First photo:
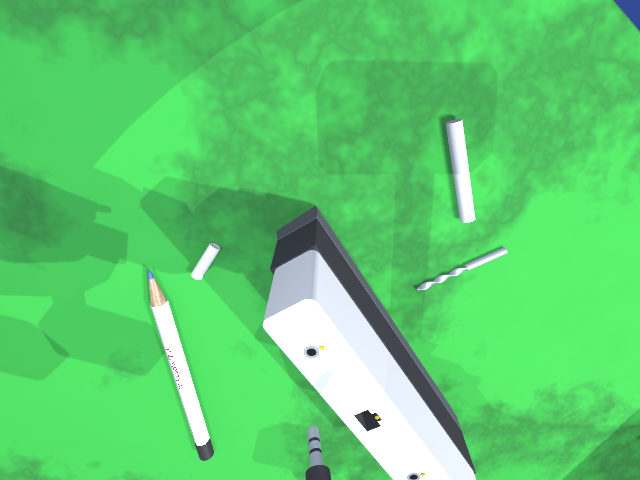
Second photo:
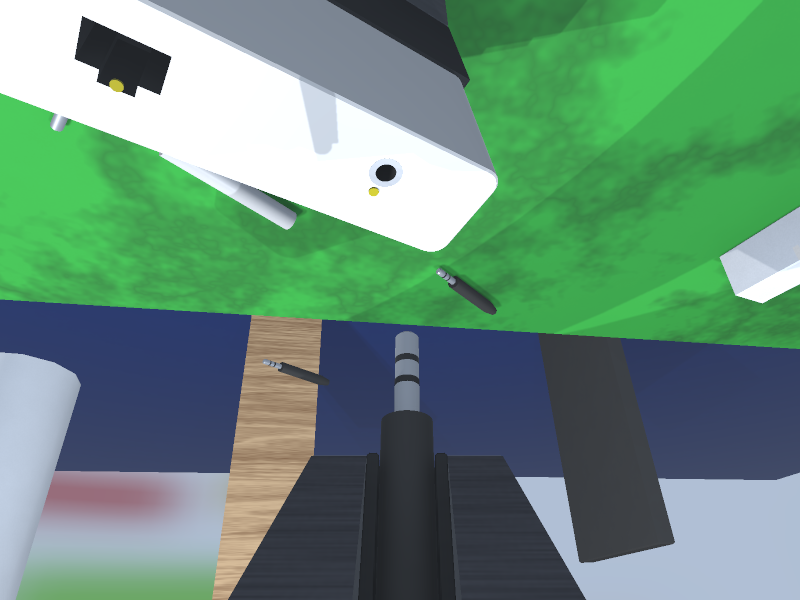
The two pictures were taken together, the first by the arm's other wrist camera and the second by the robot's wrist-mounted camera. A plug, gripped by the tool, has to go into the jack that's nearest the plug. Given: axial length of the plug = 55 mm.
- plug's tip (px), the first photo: (312, 428)
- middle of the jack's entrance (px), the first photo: (311, 352)
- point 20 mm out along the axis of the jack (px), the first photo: (309, 392)
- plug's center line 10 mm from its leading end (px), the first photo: (316, 459)
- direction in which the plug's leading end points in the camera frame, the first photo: [-0.11, -0.46, 0.88]
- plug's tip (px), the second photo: (407, 335)
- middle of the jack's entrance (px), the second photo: (385, 173)
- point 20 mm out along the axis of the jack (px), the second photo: (398, 245)
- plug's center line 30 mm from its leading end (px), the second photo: (407, 548)
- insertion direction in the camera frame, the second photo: [-0.13, -0.76, 0.64]
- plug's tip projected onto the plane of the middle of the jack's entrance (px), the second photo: (383, 185)
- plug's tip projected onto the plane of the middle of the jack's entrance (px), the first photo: (315, 347)

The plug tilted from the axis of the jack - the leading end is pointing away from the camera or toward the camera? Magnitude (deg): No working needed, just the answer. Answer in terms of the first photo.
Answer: toward, 1°

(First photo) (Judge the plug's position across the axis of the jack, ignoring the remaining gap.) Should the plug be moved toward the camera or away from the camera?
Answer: away from the camera

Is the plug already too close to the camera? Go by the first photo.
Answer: Yes

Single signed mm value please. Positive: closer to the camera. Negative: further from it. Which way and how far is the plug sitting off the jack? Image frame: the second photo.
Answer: -2.8

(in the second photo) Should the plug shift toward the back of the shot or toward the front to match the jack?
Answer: Toward the front
